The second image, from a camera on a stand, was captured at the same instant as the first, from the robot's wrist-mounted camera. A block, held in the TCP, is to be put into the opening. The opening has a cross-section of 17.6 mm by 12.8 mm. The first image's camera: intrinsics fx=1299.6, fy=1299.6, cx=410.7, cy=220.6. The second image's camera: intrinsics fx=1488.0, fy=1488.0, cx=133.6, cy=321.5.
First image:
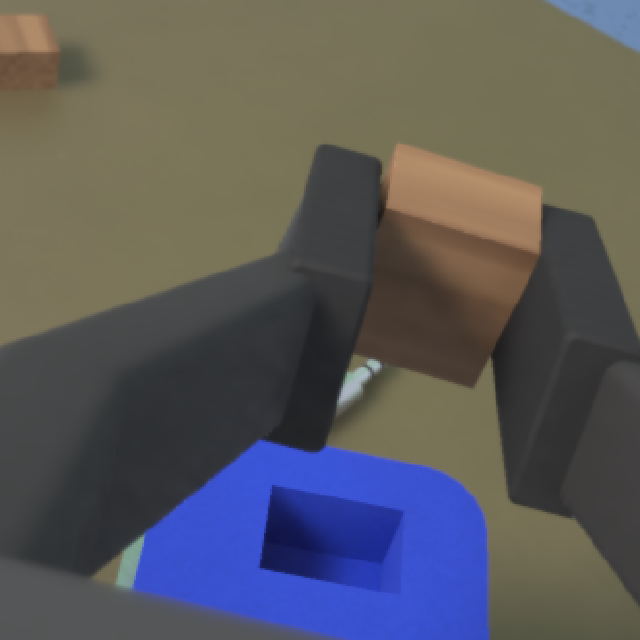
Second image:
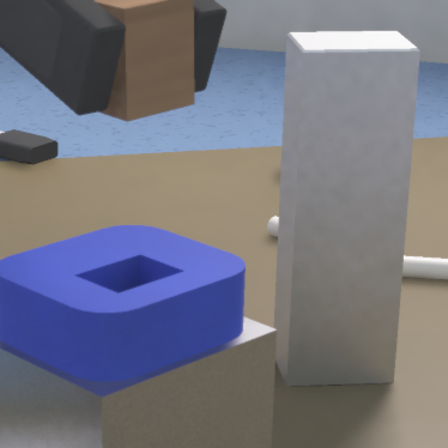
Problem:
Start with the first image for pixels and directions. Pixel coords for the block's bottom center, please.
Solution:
[407, 333]
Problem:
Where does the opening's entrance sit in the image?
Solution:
[334, 538]
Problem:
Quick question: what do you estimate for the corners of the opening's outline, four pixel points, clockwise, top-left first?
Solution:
[271, 484], [404, 511], [400, 595], [258, 568]
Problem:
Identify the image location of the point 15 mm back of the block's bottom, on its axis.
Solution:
[450, 234]
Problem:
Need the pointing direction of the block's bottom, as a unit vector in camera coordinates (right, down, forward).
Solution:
[-0.30, 0.73, 0.61]
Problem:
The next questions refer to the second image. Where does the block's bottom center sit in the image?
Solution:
[141, 106]
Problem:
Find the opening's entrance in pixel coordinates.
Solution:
[129, 273]
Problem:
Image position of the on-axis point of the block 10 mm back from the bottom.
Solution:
[140, 53]
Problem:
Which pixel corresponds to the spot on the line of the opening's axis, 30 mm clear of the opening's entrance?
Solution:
[130, 123]
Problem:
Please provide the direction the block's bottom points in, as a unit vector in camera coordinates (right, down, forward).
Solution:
[0.03, 0.91, 0.41]
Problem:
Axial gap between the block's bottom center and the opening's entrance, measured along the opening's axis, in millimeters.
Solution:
34 mm
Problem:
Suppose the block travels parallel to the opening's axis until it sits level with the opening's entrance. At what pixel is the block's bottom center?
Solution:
[140, 278]
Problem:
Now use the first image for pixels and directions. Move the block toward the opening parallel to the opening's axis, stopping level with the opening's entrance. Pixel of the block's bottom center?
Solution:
[338, 517]
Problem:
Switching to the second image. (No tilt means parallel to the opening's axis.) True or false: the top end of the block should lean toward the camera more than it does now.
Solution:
False
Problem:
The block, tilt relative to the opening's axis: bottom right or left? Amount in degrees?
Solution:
2 deg right
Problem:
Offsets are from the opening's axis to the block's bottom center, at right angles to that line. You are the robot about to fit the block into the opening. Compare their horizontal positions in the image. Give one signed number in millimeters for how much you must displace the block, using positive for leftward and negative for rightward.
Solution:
+2 mm
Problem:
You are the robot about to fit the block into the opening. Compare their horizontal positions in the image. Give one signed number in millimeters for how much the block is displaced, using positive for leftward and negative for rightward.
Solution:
-2 mm
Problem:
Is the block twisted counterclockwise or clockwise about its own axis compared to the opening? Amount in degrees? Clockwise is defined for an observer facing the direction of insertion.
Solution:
3 deg clockwise
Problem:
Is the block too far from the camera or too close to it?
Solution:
Too close to the camera, by 3 mm.
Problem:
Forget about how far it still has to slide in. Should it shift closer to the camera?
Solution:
No
